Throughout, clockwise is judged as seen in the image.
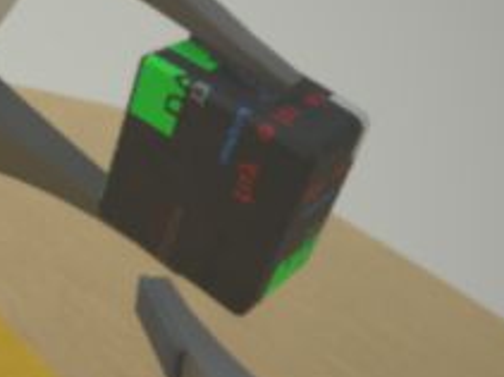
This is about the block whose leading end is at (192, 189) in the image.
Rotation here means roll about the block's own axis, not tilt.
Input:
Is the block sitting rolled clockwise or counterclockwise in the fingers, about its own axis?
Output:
Counterclockwise
